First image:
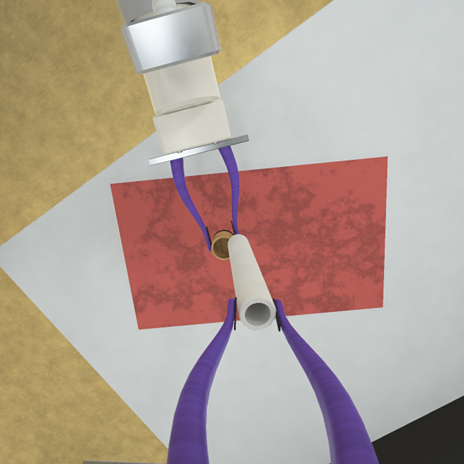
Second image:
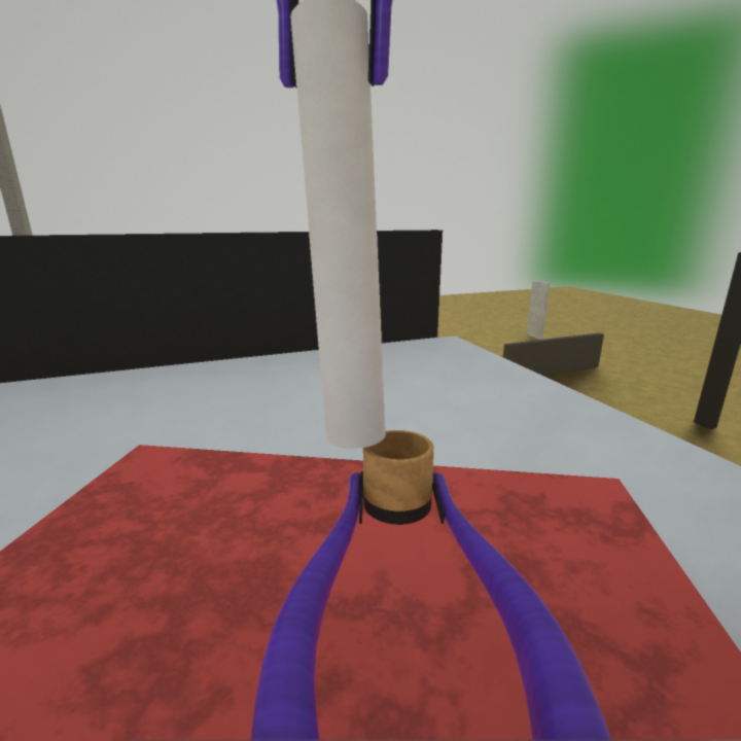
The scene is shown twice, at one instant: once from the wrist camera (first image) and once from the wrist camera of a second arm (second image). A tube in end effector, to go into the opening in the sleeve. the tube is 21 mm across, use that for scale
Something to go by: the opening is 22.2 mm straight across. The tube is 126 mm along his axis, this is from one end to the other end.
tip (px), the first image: (238, 244)
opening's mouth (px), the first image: (223, 248)
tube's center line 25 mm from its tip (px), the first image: (240, 252)
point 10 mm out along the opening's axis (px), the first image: (223, 251)
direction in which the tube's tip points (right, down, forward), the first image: [-0.06, -0.26, 0.96]
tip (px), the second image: (356, 435)
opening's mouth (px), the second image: (398, 444)
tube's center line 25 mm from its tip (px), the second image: (351, 367)
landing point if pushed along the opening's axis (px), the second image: (356, 447)
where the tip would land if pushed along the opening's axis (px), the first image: (238, 242)
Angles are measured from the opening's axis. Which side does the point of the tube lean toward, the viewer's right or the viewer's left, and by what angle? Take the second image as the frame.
The viewer's right, 3°
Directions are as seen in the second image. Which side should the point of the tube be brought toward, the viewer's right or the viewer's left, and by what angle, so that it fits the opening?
The viewer's left, 3°
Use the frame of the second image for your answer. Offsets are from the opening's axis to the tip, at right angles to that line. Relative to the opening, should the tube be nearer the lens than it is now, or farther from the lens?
Farther
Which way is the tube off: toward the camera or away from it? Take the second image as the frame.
Toward the camera, 2.3 mm.
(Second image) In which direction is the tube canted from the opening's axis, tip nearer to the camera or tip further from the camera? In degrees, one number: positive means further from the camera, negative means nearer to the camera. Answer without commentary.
-1
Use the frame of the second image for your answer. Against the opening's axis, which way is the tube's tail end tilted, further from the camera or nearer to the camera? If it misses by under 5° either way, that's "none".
none
